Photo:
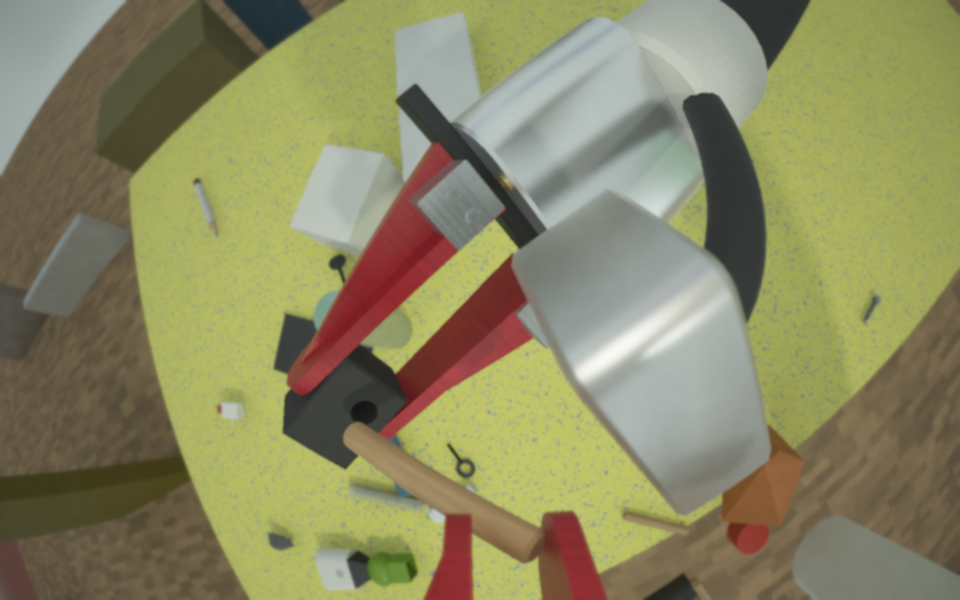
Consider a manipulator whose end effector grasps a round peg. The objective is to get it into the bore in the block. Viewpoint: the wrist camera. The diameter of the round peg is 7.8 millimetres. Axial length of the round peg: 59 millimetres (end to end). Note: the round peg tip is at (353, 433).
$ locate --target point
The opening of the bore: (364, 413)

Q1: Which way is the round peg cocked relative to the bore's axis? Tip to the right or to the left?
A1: left
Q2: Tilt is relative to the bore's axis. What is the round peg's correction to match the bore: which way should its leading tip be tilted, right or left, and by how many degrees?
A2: Right, 27 degrees
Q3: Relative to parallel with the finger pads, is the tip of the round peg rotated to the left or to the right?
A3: left
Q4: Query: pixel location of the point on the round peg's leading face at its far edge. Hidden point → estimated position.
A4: (355, 442)
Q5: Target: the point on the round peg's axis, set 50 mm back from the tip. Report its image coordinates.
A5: (499, 528)
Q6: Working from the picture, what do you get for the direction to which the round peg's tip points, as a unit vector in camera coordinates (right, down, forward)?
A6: [-0.76, -0.18, 0.63]
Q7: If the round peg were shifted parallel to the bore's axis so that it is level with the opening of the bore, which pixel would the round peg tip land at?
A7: (349, 415)
